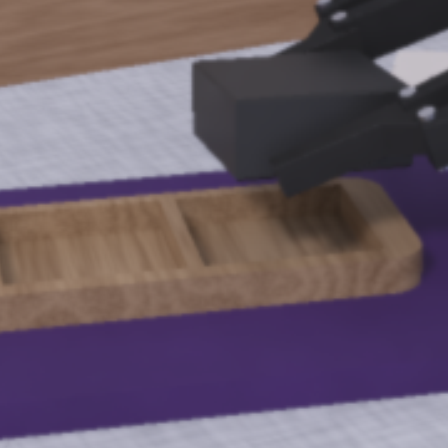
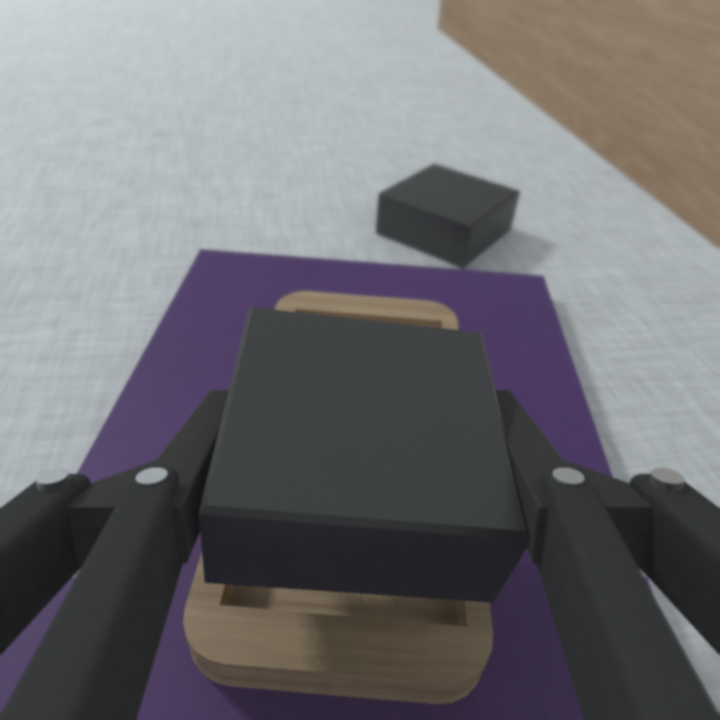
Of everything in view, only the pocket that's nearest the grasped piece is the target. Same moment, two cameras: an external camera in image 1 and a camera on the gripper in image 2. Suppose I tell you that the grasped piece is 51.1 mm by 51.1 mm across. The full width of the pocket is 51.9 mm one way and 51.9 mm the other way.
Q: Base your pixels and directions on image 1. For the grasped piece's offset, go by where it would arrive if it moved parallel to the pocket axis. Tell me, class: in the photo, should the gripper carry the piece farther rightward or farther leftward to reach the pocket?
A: It should carry it farther leftward.
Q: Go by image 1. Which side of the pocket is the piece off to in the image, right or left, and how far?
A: Right, 6.9 mm
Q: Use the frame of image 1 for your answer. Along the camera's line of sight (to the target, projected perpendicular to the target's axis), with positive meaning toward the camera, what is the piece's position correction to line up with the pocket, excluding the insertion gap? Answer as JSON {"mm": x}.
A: {"mm": 1.3}
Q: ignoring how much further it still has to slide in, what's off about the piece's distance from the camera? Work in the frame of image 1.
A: it's too far
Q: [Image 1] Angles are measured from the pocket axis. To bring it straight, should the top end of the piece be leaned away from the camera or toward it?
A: Lean it 5 degrees toward the camera.
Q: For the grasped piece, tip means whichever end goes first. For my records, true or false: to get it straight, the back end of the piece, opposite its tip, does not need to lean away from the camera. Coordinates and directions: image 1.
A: True
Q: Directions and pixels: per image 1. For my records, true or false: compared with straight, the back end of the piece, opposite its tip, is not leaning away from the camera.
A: False
